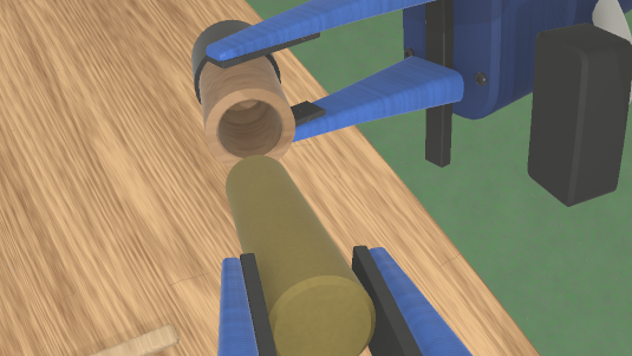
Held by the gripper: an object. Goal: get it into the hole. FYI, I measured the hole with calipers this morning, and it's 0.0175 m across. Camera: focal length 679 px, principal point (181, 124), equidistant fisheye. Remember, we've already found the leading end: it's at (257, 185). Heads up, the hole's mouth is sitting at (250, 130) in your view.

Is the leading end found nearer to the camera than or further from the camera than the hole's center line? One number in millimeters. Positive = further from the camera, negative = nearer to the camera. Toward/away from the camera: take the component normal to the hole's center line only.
0.3
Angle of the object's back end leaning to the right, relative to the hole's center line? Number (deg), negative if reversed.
3.5
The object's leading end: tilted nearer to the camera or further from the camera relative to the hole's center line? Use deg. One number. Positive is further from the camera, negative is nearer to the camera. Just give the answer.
14.6
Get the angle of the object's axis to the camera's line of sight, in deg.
17.0
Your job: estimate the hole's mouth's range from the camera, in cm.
18.2 cm
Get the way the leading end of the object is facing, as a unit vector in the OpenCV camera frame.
[-0.02, -0.18, 0.98]
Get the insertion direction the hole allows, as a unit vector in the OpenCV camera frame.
[-0.02, -0.43, 0.90]
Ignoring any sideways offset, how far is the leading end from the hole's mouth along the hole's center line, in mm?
27.7 mm
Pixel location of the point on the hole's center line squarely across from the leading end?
(264, 182)
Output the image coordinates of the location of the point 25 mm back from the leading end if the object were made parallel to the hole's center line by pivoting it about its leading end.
(272, 248)
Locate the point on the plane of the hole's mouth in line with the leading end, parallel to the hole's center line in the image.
(244, 133)
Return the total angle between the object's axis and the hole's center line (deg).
15.0
